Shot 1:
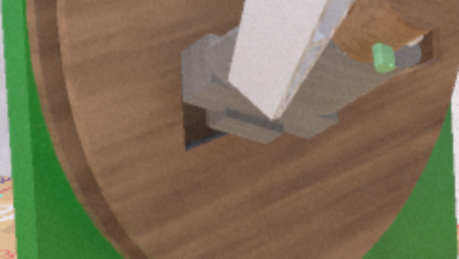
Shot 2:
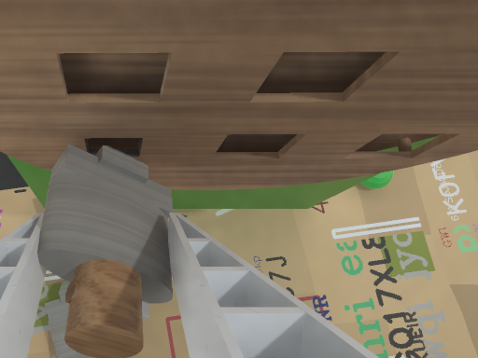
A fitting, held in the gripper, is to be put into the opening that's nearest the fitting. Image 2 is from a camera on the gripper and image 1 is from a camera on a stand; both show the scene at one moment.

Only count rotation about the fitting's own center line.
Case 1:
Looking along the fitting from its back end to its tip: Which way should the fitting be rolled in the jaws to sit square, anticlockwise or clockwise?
Anticlockwise
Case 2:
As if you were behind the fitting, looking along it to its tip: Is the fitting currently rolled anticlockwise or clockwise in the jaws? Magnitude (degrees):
29 degrees clockwise
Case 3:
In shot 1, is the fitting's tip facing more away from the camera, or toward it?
Away
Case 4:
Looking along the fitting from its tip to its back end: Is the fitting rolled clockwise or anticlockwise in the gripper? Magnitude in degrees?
29 degrees anticlockwise
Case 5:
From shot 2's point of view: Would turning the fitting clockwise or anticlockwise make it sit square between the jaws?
Anticlockwise
